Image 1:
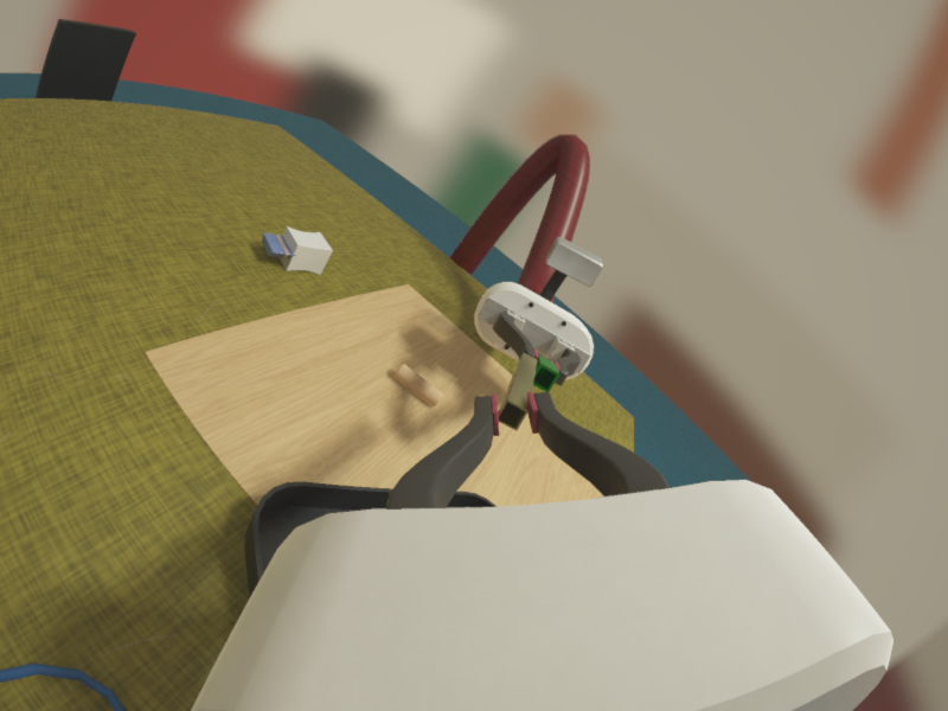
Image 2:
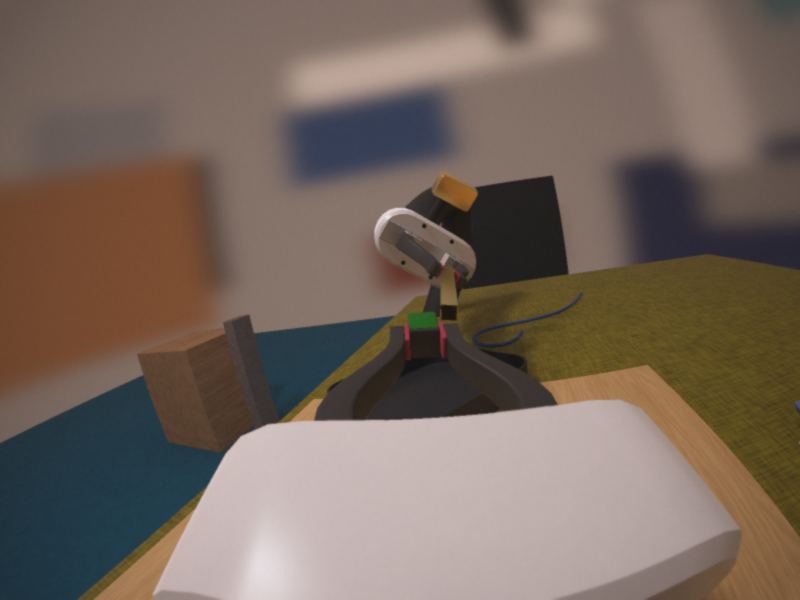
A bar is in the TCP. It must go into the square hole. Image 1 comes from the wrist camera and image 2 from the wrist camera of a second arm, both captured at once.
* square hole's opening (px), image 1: (544, 378)
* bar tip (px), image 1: (526, 363)
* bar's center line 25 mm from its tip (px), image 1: (523, 373)
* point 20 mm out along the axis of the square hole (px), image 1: (547, 389)
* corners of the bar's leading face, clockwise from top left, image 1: (523, 352), (537, 360), (529, 374), (515, 366)
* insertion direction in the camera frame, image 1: [0.10, -0.26, 0.96]
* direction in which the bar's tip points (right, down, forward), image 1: [0.20, -0.21, 0.96]
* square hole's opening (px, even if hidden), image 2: (422, 325)
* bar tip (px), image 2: (449, 313)
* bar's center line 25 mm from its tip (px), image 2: (448, 298)
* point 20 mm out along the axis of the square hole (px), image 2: (420, 312)
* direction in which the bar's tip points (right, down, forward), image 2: [-0.13, 0.32, -0.94]
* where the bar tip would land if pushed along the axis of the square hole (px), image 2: (450, 316)
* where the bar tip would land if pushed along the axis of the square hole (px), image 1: (526, 361)
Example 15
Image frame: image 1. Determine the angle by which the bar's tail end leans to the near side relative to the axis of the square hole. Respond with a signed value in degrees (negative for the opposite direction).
+4.3
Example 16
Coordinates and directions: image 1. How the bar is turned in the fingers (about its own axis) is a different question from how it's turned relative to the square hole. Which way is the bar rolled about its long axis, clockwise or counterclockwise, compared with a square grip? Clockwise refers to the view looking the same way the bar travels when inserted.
clockwise
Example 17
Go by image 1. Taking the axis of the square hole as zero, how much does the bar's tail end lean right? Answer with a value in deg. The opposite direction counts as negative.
-5.1
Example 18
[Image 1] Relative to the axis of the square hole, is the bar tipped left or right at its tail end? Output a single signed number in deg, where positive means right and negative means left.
-5.1
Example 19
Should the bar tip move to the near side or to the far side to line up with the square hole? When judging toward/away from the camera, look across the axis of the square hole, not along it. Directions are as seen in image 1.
far side
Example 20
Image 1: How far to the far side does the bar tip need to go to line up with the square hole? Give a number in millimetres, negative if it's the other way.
+13.5
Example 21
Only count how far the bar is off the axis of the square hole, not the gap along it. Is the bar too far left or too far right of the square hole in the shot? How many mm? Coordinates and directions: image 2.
Right, 16.2 mm
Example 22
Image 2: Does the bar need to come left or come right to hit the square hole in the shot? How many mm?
Left, 16.2 mm
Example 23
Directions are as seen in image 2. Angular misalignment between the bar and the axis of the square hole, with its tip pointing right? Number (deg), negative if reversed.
-6.4
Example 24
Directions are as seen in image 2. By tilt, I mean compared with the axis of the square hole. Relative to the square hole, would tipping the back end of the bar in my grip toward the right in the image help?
No
